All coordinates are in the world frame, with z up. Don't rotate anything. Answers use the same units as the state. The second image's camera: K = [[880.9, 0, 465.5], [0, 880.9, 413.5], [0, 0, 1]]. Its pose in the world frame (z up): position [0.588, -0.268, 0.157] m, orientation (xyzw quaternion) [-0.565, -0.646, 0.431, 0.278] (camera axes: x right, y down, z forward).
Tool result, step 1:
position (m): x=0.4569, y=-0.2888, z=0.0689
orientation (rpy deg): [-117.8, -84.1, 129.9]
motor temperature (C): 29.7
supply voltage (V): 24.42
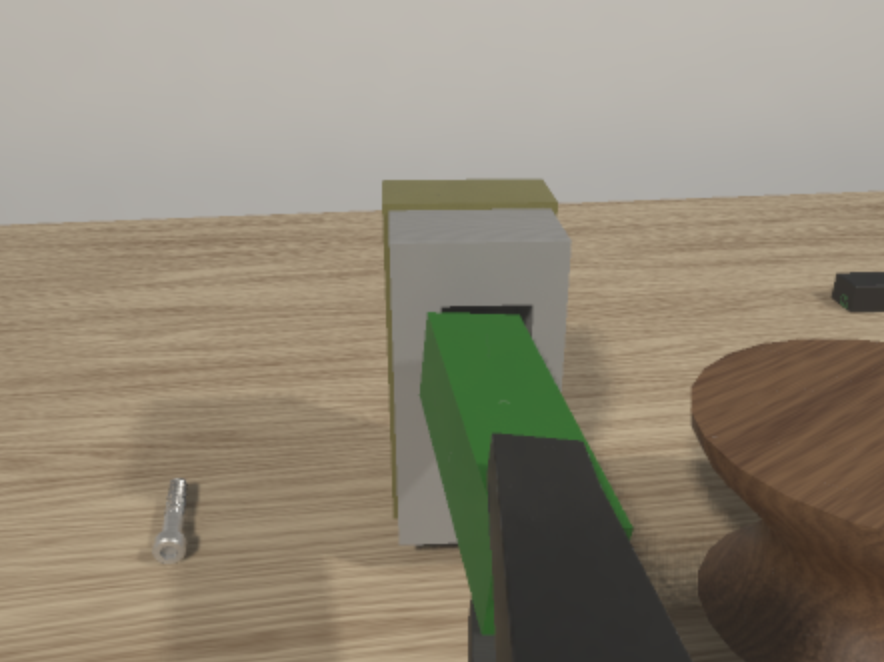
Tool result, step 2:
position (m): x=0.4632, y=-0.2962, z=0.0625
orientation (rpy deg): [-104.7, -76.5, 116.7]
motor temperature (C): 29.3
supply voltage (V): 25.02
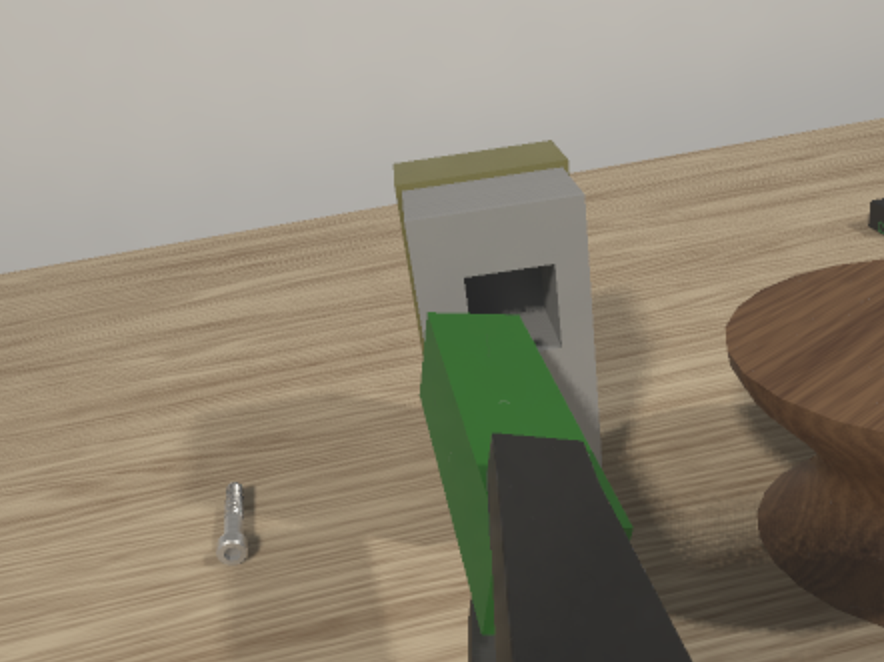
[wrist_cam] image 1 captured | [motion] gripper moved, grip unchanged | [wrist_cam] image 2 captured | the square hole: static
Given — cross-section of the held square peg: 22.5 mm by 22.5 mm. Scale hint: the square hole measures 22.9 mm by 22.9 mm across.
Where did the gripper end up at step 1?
x=0.4569, y=-0.2888, z=0.0689
